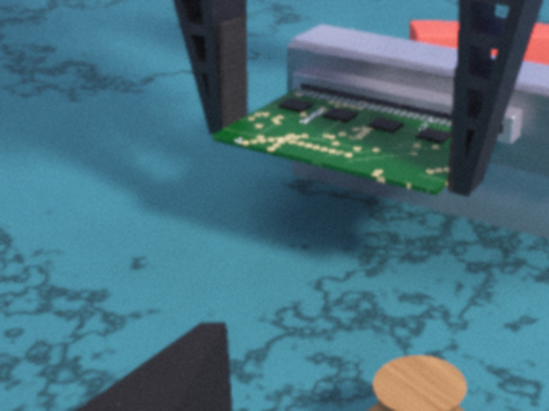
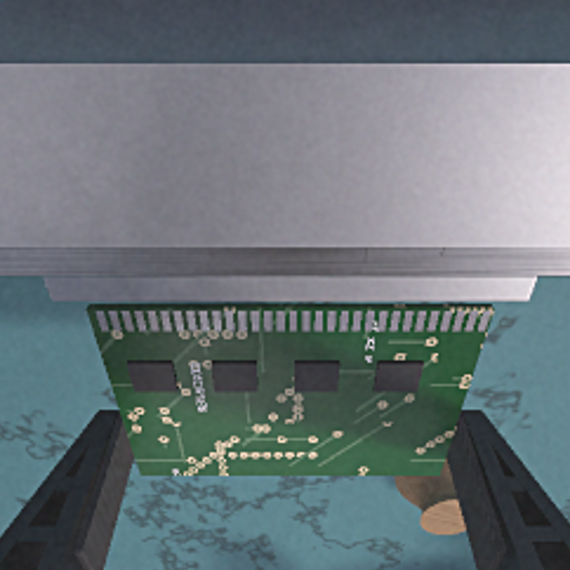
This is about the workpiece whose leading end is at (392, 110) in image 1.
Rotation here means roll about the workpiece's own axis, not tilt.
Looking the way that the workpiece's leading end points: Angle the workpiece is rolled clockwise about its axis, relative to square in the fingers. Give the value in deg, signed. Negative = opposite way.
0.0
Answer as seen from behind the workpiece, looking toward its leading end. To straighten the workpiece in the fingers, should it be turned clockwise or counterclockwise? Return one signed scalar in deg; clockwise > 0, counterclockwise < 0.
0.0
